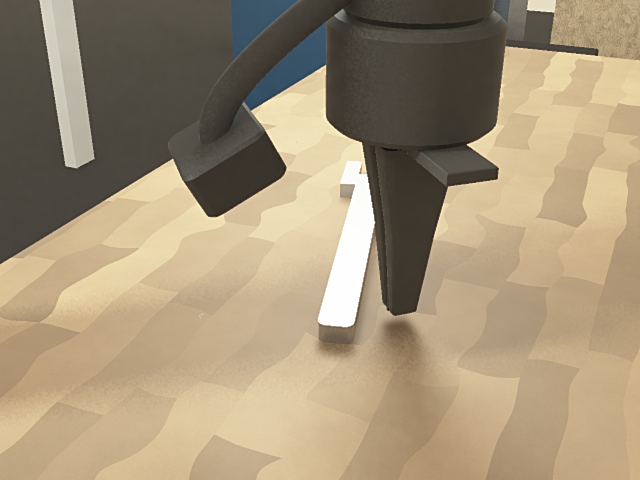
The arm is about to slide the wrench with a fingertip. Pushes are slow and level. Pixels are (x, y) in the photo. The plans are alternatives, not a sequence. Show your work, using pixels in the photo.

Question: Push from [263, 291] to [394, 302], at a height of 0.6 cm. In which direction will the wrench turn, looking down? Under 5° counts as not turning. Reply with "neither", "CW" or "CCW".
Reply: Center of mass: [359, 228]
Looking along the push, its line passes 8.6 cm right of the center of mass.
Pushing on the right turns it counterclockwise.
Answer: CCW

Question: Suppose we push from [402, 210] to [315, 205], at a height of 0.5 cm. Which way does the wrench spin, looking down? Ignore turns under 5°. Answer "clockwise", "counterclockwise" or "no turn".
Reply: Center of mass: [359, 228]
Looking along the push, its line passes 3.2 cm right of the center of mass.
Pushing on the right turns it counterclockwise.
Answer: counterclockwise
